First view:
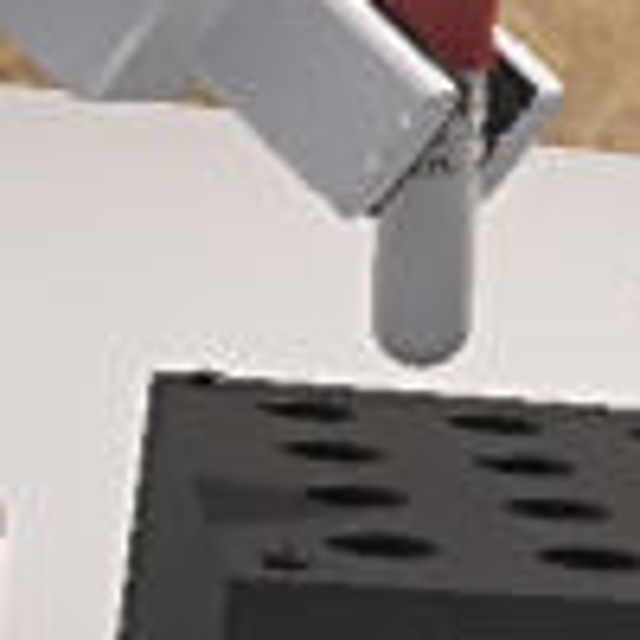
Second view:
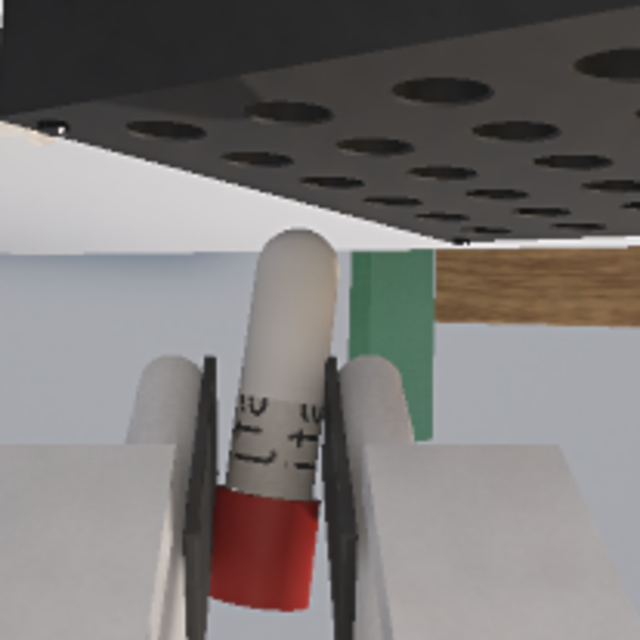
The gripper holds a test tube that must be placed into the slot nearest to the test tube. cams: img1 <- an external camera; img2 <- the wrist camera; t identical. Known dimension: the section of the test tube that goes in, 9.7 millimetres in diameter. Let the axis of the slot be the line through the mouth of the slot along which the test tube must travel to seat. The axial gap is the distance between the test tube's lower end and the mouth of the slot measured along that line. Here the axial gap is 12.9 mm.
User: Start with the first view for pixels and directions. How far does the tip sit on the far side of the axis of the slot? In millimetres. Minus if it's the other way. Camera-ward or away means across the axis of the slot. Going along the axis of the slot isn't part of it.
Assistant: 0.3
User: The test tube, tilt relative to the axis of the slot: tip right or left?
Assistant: Right
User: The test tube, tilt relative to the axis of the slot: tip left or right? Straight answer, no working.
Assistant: Right
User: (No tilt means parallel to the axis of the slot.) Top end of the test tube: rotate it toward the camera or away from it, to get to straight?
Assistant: Away
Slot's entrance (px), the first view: [353, 494]
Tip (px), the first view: [420, 367]
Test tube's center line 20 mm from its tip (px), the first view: [428, 162]
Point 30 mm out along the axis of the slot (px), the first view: [394, 186]
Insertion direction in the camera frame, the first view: [-0.14, 0.99, 0.05]
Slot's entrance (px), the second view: [288, 114]
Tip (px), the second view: [303, 229]
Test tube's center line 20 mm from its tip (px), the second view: [280, 404]
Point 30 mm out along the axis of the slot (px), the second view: [276, 378]
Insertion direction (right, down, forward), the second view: [0.05, -0.98, 0.20]
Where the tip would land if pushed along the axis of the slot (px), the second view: [307, 123]
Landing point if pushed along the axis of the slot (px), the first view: [402, 499]
